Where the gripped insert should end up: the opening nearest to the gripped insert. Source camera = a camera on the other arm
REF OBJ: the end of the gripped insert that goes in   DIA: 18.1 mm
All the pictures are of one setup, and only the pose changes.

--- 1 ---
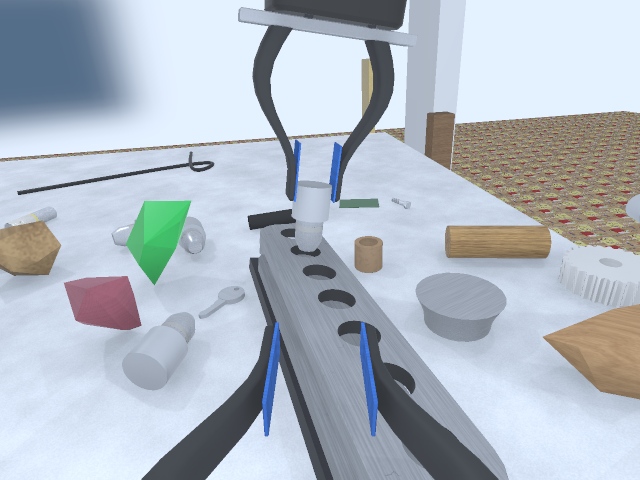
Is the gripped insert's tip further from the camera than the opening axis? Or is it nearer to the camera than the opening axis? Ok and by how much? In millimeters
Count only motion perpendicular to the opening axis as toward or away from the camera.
further, 0.3 mm
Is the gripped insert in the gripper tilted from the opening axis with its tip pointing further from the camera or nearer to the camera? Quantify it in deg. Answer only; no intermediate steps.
nearer, 4°
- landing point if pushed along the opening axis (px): x=307, y=250
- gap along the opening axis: 1.5 mm

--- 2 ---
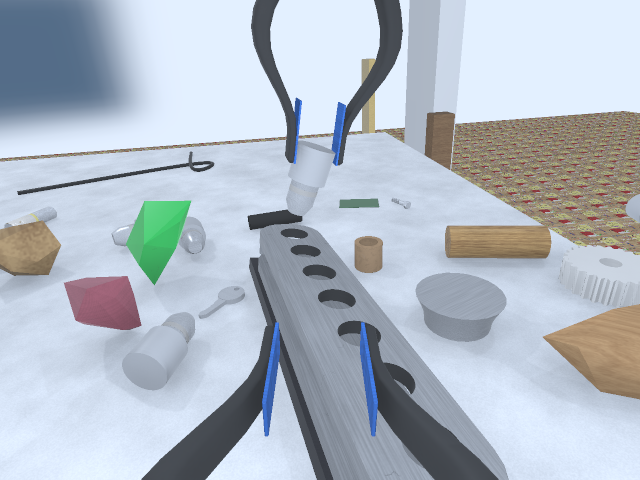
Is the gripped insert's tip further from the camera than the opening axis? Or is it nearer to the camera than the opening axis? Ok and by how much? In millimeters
further, 1.1 mm
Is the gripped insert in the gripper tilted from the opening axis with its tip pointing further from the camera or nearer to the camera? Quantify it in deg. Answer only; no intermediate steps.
nearer, 1°
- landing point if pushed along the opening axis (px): x=293, y=249
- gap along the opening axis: 26.2 mm

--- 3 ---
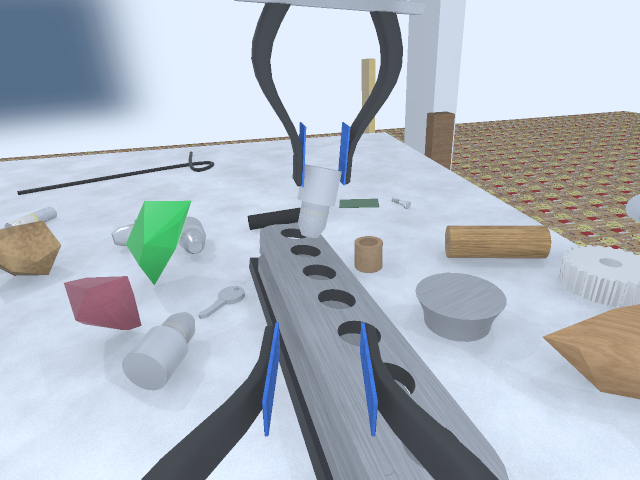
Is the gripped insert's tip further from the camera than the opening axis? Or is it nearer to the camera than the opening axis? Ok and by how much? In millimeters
nearer, 6.6 mm
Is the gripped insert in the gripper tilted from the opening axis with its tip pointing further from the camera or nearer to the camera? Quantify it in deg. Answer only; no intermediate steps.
nearer, 10°
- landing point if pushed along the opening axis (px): x=307, y=255
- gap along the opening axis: 13.8 mm

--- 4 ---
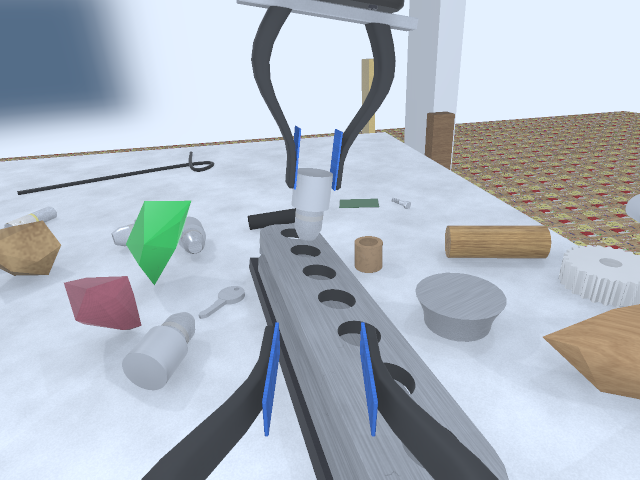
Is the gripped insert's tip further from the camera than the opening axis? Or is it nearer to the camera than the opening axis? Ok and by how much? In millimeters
0.0 mm
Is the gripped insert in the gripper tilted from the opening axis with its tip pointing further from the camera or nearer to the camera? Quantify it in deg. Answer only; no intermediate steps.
0°
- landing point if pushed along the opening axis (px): x=305, y=250
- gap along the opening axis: 9.8 mm

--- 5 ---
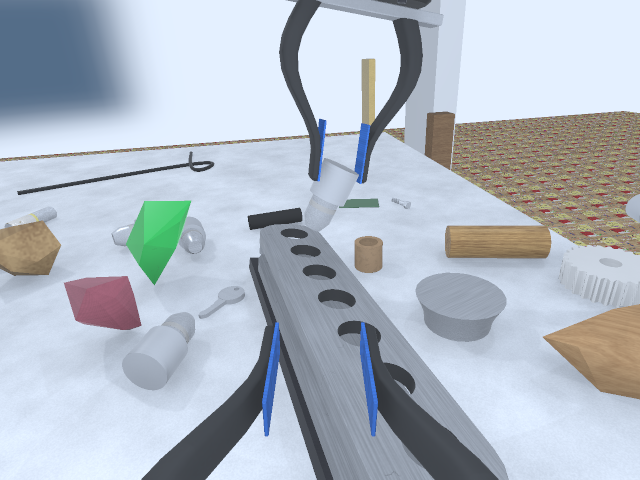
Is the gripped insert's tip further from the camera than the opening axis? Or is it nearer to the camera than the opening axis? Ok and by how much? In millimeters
further, 1.0 mm
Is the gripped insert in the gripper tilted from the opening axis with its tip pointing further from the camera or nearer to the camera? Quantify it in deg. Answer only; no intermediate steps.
nearer, 4°
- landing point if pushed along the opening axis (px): x=310, y=250
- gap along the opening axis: 17.0 mm

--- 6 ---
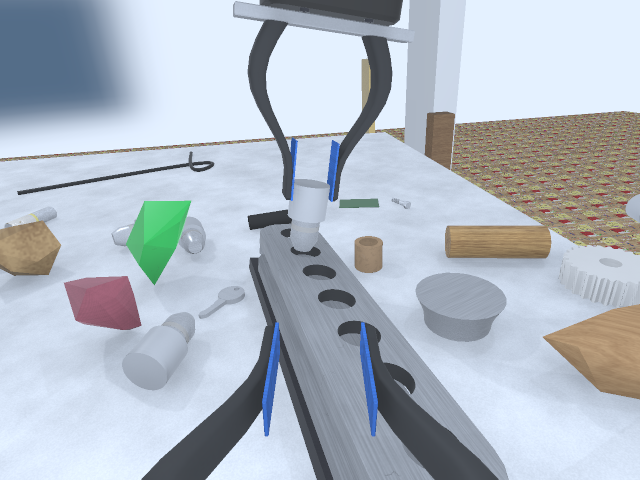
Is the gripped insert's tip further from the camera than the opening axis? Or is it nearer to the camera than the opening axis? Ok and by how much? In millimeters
nearer, 3.9 mm
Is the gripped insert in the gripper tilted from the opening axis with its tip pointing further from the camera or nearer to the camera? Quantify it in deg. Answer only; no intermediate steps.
nearer, 2°
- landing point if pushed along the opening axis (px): x=301, y=252
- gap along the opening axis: 3.1 mm
